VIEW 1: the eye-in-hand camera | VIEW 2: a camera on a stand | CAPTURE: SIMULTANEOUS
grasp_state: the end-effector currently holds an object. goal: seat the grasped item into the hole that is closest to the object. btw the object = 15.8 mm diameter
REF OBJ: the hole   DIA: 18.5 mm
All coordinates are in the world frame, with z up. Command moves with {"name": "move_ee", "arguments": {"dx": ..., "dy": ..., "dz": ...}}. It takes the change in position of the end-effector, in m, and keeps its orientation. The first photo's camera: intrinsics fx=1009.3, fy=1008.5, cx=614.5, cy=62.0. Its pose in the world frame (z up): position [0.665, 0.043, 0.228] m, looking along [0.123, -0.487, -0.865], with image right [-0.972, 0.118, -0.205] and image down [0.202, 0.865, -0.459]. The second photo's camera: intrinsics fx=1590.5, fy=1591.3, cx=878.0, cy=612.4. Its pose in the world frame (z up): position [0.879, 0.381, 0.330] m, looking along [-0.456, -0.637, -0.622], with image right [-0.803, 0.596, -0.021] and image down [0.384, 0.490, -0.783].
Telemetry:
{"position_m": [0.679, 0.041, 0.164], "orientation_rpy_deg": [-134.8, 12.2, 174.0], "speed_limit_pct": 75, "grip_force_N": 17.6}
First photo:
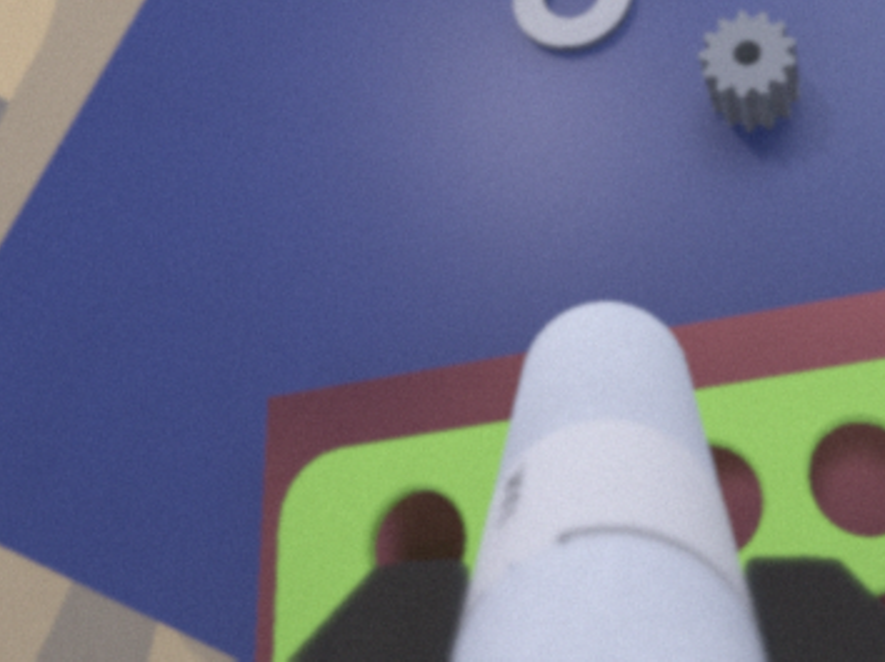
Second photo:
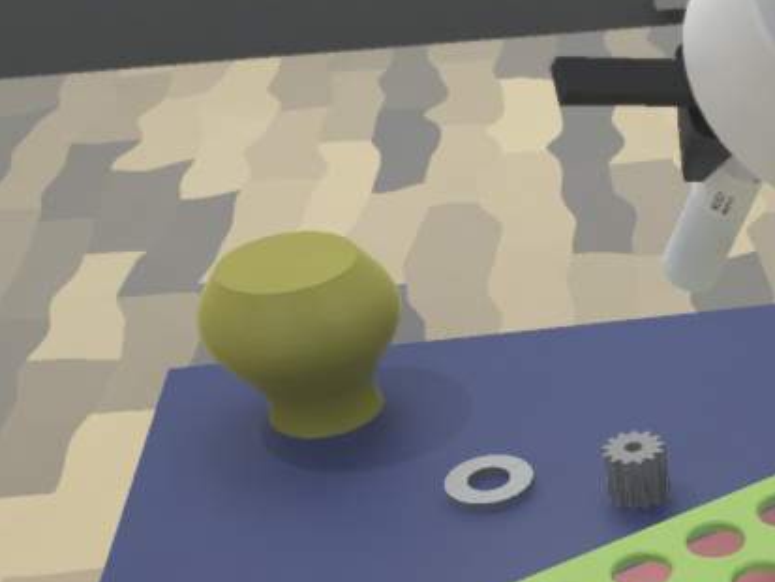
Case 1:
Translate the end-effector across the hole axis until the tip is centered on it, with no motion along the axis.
{"name": "move_ee", "arguments": {"dx": 0.002, "dy": 0.003, "dz": 0.000}}
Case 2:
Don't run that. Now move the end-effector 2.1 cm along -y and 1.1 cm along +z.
{"name": "move_ee", "arguments": {"dx": 0.000, "dy": -0.021, "dz": 0.011}}
